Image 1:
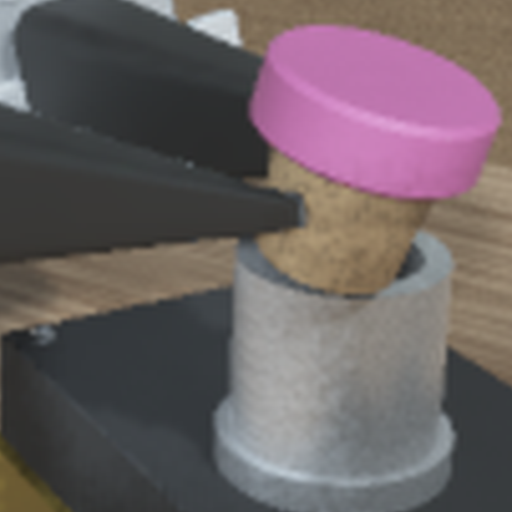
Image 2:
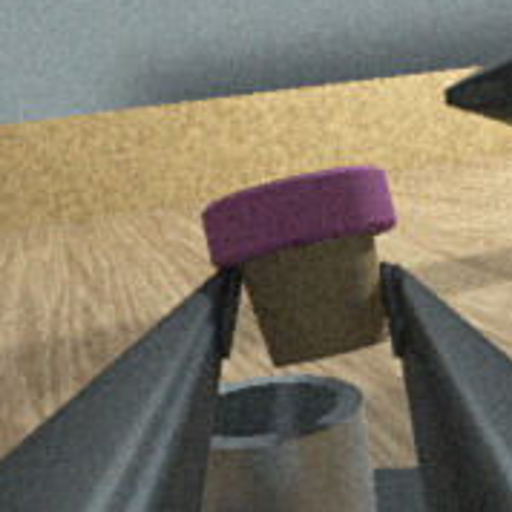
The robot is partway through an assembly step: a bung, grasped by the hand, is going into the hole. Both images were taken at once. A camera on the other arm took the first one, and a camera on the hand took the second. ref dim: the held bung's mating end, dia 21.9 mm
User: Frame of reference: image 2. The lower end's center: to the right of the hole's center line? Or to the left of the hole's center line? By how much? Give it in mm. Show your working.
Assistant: Lower end at (330, 353), hole at (263, 407)
Gap along the axis ≈ 4.9 mm
Pushed straight in, it lands at (334, 383)
Its miss has a component of 73.3 px right
Scale that way ≈ 6.42 px/mm
Offset = 73.3 / 6.42 = 11.4 mm
Final answer: 11.4 mm right
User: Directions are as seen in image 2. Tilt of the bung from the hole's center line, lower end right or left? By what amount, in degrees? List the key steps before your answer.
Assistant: Lower end at (330, 353)
20 mm back along its center line: (301, 231)
If it were straight, that would be at (315, 230)
The difference has a component of 13.0 px left
At about 6.29 px/mm, that's 13.0 / 6.29 = 2.1 mm
Its tail end leans asin(2.1 / 20) = 6° that way, so its lower end points right
Final answer: 6° right
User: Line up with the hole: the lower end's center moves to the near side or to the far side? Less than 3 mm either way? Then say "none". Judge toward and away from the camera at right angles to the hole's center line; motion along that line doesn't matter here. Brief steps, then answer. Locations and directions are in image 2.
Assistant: Image 2: lower end at (330, 353), hole at (263, 407)
Image 1: lower end at (325, 256), hole at (343, 253)
Let g be the gap along the axis, d the offset away from image 2's camera, and s the offset to the right in image 2
s ≈ 11.4 mm
In image 2 it looks 6.8 mm out along the axis: 0.94 g + 0.33 d - 0.01 s = 6.8
In image 1 it looks -2.4 mm across the axis (right is positive): 0.75 d - 0.66 s = -2.4
Solving: g = 5.0 mm, d = 6.8 mm
Final answer: Near side
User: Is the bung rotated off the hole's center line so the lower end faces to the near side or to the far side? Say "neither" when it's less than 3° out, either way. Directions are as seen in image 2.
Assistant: Near side
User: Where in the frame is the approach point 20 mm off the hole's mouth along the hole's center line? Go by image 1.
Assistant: (350, 118)
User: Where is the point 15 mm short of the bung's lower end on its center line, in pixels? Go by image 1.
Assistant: (358, 157)
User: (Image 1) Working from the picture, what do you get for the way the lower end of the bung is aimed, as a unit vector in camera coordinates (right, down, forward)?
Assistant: [-0.24, 0.88, 0.41]
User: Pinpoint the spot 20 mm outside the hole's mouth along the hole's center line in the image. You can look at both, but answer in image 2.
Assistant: (246, 278)
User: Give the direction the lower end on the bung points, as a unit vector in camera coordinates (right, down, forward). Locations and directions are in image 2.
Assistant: [0.23, 0.97, -0.10]
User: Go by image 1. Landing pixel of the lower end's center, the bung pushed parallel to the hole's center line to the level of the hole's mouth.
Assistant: (323, 290)
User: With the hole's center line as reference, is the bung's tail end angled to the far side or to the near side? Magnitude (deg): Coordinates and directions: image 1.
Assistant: 4° to the near side
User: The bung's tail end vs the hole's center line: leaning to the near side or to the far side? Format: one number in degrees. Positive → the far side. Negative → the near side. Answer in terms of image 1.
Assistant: -4
